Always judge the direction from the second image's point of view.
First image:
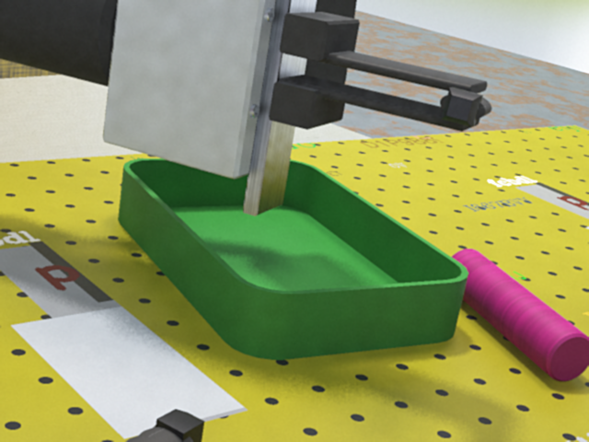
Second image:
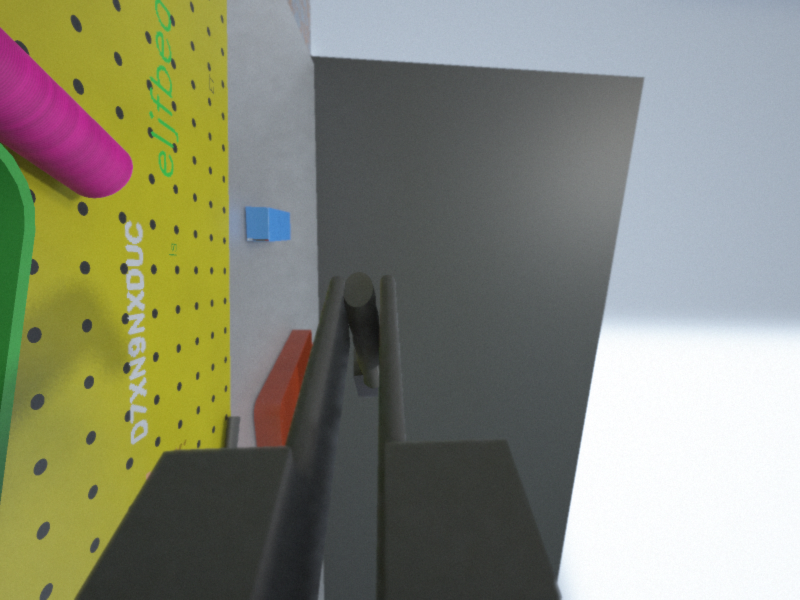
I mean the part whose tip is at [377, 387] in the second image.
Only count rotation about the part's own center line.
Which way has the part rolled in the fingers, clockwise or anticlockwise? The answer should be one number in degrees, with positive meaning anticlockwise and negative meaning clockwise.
3
